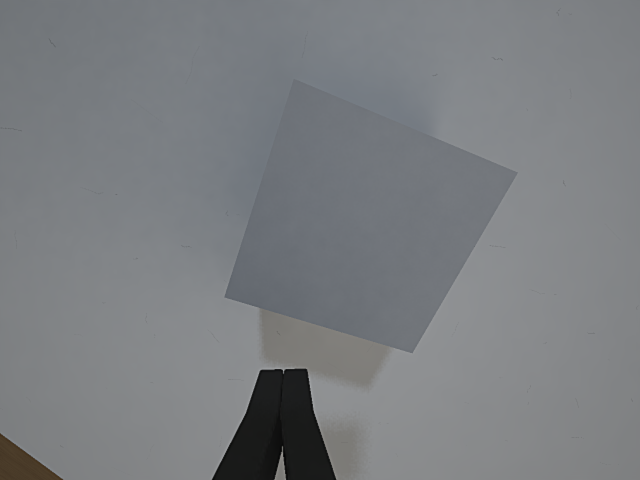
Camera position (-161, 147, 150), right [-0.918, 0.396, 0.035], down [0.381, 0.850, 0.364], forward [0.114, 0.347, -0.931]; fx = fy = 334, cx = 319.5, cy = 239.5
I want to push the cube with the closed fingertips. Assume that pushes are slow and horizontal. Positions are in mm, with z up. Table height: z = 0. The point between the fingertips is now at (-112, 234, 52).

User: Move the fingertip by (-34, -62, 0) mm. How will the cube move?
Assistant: It slides, and turns clockwise by about 30° (seen from above).
